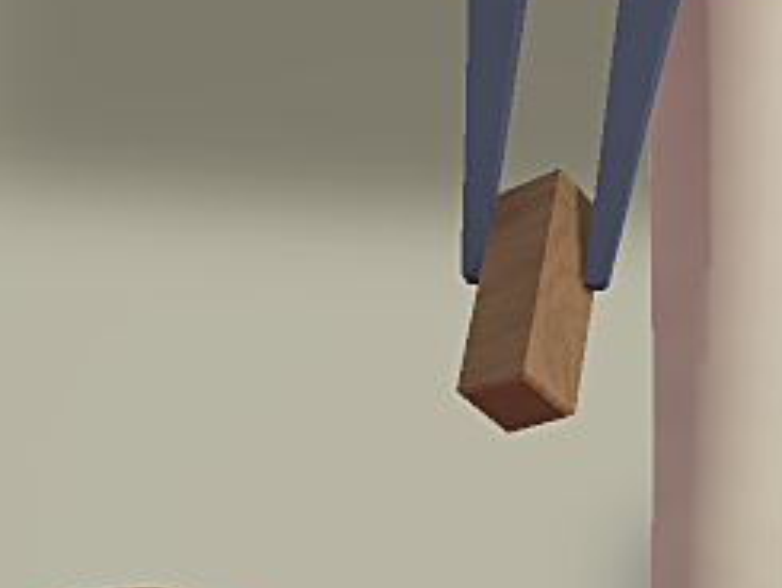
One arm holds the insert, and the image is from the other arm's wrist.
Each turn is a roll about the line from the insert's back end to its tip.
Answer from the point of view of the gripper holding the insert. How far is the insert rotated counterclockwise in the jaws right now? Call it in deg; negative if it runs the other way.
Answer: -29
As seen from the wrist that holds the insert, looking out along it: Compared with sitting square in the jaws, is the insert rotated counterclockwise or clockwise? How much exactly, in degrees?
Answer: Clockwise, 29 deg
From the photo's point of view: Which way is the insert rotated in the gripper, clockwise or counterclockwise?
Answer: Counterclockwise
